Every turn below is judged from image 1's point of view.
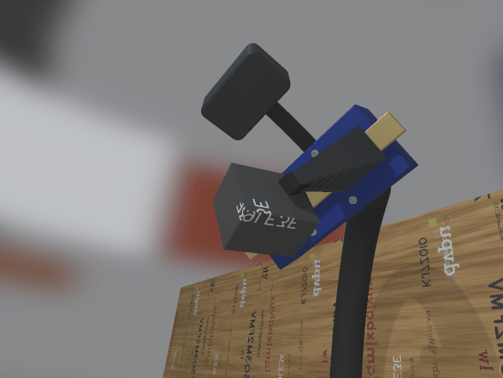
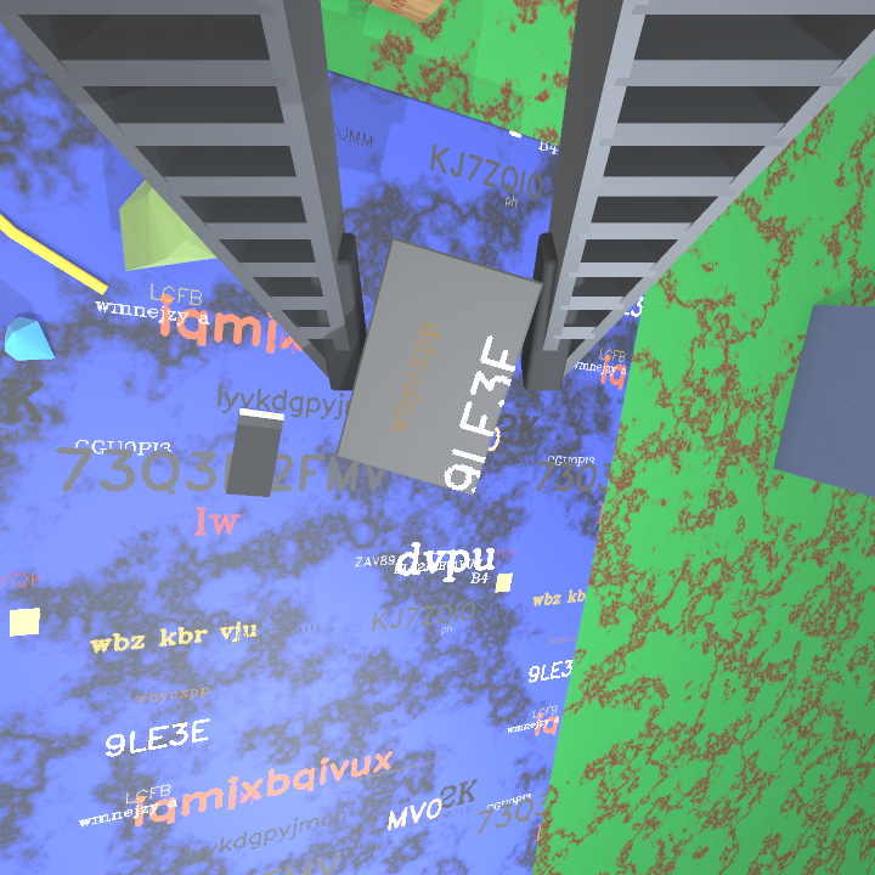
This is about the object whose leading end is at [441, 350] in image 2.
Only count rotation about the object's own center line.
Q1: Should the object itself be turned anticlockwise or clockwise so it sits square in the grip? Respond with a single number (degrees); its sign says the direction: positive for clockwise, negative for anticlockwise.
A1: 16

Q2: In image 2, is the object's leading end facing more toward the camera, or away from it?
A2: Away
